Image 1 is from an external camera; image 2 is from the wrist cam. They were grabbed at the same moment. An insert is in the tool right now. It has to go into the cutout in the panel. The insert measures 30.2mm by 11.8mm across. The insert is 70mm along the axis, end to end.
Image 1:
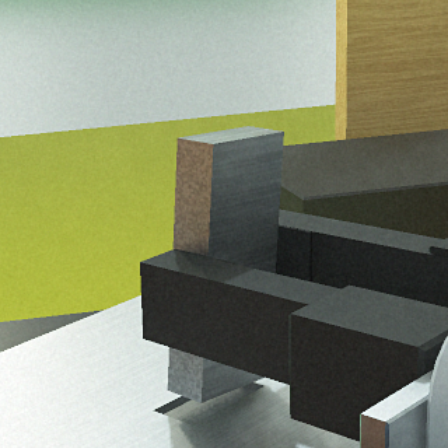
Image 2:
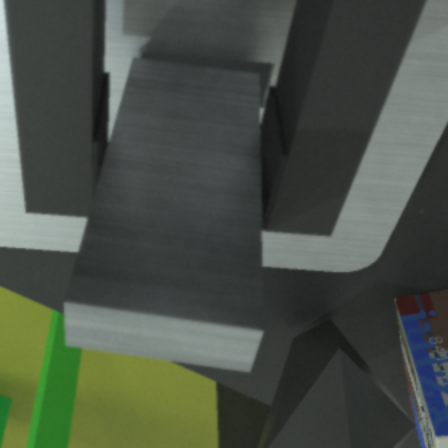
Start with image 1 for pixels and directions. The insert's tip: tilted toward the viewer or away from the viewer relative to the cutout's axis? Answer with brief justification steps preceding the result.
If it were straight, the insert would be seen about 66° from end-on
It's seen about 69° from end-on
Its back end leans 69 - 66 = 3° away from the viewer, so its tip points toward the viewer
Answer: Toward
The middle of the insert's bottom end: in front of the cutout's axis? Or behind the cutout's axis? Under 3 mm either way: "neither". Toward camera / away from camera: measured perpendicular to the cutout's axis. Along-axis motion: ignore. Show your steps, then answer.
Image 1: tip at [219, 383], cutout at [209, 398]
Image 2: tip at [193, 86], cutout at [205, 81]
Let g be the gap along the axis, d the offset away from image 1's camera, and s the offset to the right in image 1
s ≈ 2.7 mm
In image 1 it looks 4.2 mm out along the axis: 0.91 g + 0.42 d = 4.2
In image 2 it looks -3.0 mm across the axis (right is positive): -0.86 d - 0.51 s = -3.0
Solving: g = 3.7 mm, d = 1.9 mm
Answer: neither
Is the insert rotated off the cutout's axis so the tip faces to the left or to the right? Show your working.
Tip at [219, 383]
50 mm back along its center line: [227, 208]
If it were straight, that would be at [215, 210]
The difference has a component of 12.9 px to the right
At about 3.79 px/mm, that's 12.9 / 3.79 = 3.4 mm
Its back end leans asin(3.4 / 50) = 4° that way, so its tip points to the left
Answer: Left
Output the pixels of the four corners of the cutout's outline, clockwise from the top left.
[152, 410], [226, 373], [265, 386], [191, 425]
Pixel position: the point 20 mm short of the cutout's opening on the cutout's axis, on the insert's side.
[208, 331]
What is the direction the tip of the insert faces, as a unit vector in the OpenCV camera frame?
[0.00, 0.97, 0.24]
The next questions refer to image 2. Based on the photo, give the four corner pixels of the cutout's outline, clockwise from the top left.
[142, 52], [274, 63], [264, 108], [139, 97]
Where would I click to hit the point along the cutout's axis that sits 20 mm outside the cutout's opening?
[207, 132]
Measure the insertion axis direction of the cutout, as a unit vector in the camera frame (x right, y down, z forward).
[0.03, -0.67, 0.75]
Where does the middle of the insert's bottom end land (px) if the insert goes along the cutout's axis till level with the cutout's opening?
[193, 77]
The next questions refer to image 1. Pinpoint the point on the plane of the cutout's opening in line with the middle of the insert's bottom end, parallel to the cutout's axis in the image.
[219, 395]
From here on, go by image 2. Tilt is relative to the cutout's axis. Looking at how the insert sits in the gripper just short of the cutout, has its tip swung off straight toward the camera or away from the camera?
Its tip has swung 2° away from the camera.
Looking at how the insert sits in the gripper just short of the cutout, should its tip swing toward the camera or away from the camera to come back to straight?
Its tip should swing 2° toward the camera.
